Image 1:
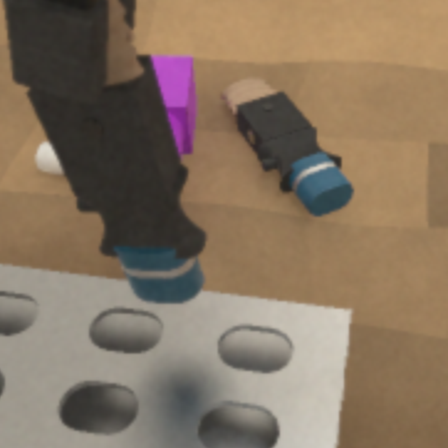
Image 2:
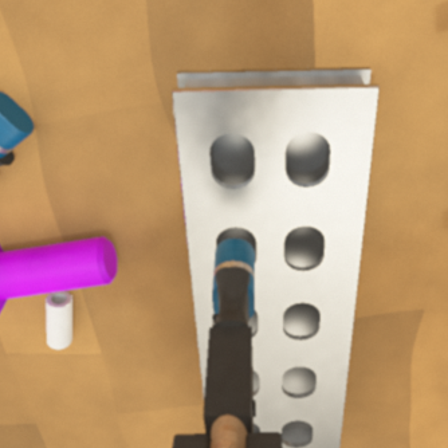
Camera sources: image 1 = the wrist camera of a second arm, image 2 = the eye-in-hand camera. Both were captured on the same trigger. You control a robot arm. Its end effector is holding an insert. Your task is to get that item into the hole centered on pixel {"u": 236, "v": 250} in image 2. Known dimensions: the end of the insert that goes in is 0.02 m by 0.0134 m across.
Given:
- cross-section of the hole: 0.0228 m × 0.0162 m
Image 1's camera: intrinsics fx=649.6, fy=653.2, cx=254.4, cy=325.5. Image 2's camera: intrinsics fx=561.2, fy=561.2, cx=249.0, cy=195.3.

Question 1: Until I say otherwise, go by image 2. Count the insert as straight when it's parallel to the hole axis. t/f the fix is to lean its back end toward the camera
true
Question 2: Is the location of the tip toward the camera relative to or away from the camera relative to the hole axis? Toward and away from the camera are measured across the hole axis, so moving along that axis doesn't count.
Toward
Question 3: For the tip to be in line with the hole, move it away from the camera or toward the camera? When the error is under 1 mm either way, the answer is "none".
Away
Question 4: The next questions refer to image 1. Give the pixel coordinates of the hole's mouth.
[126, 330]
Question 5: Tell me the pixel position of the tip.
[168, 285]
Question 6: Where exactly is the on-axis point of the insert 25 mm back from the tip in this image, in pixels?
[142, 216]
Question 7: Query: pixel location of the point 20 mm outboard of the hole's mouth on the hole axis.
[113, 288]
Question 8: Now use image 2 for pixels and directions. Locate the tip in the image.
[235, 258]
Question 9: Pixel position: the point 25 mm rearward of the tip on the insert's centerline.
[233, 318]
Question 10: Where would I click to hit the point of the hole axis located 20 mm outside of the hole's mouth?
[235, 284]
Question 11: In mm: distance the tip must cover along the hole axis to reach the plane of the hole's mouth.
25.6 mm
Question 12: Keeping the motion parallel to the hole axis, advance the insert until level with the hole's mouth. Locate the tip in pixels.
[236, 215]
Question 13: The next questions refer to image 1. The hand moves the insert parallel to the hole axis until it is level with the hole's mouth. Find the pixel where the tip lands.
[179, 339]
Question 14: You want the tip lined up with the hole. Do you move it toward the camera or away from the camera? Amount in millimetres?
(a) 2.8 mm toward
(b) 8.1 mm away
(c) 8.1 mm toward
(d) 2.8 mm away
b
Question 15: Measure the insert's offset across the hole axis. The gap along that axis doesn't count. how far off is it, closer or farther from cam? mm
closer, 8.1 mm
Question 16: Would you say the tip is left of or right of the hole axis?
Right
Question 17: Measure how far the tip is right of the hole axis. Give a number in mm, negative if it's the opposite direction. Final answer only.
14.8
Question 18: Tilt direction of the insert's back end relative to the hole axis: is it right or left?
Left
